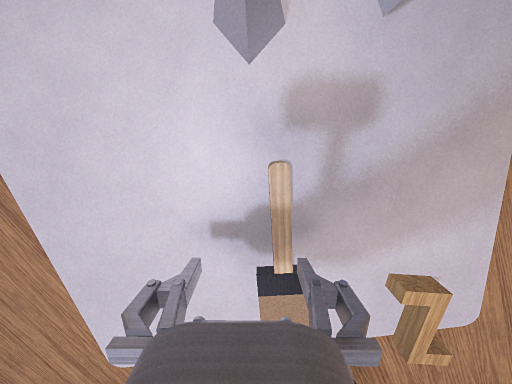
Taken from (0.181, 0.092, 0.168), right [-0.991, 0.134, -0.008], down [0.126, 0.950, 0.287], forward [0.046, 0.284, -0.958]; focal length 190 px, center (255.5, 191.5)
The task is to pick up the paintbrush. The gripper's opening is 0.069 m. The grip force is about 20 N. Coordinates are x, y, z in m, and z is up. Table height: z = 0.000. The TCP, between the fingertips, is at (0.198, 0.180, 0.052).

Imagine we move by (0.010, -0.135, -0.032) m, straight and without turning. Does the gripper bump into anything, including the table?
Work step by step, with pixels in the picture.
Path of the gripper's tip: (249, 264) to (208, 69)
Height above the table: 0.052 m to 0.020 m
Nothing is in the way.
Answer: No
